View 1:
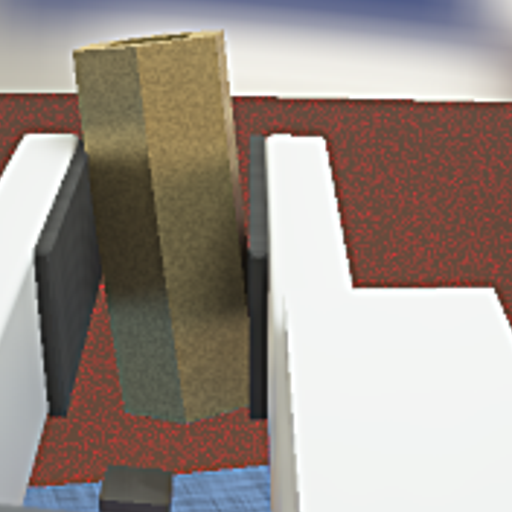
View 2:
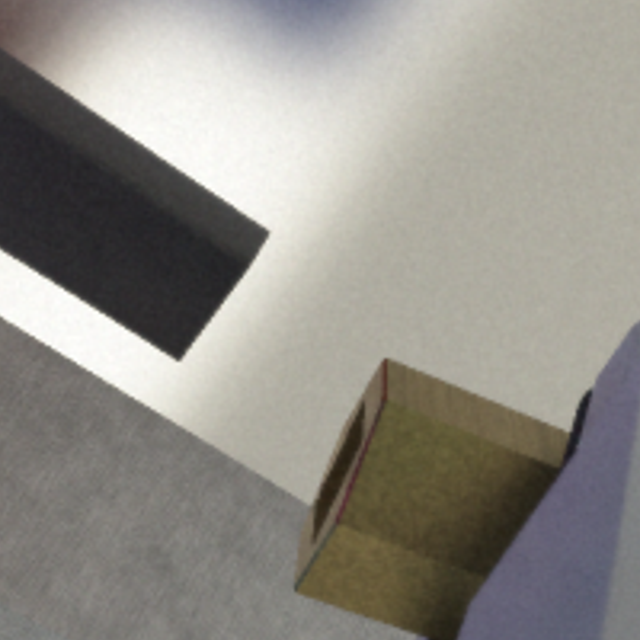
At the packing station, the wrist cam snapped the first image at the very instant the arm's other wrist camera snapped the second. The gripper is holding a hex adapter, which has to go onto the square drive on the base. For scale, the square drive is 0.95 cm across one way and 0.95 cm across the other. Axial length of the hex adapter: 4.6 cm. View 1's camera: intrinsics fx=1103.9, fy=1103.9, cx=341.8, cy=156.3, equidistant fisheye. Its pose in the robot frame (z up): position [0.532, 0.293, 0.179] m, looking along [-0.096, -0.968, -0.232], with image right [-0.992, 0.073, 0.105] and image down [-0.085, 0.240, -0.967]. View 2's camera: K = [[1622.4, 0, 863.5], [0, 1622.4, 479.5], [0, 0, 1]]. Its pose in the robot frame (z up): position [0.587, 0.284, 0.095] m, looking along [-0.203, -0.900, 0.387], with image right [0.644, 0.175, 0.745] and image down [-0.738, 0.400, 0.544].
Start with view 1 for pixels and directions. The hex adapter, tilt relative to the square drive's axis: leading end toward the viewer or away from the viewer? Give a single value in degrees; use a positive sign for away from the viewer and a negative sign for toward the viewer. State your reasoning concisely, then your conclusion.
If it were straight, the hex adapter would be seen about 64° from end-on
It's seen about 68° from end-on
Its back end leans 68 - 64 = 4° away from the viewer, so its leading end points toward the viewer
Answer: -4
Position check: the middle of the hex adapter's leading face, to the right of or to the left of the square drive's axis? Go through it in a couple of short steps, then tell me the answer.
Leading end at [195, 394], square drive at [137, 484]
Gap along the axis ≈ 14.4 mm
Pushed straight on, it lands at [190, 487]
Its miss has a component of 53.4 px to the right
Scale that way ≈ 7.33 px/mm
Offset = 53.4 / 7.33 = 7.3 mm
Answer: right
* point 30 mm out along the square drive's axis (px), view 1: [145, 280]
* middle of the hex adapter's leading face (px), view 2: [338, 471]
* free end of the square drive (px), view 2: [226, 295]
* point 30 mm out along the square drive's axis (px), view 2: [556, 512]
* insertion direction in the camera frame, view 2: [-0.74, -0.54, -0.39]
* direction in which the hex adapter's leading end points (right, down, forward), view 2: [-0.84, -0.36, -0.40]
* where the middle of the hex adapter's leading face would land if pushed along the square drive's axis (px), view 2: [172, 367]
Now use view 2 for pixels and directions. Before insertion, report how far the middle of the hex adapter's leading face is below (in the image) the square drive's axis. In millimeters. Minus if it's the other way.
6.6
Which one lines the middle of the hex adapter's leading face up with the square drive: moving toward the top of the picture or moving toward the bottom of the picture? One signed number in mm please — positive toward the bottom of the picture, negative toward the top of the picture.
-6.6
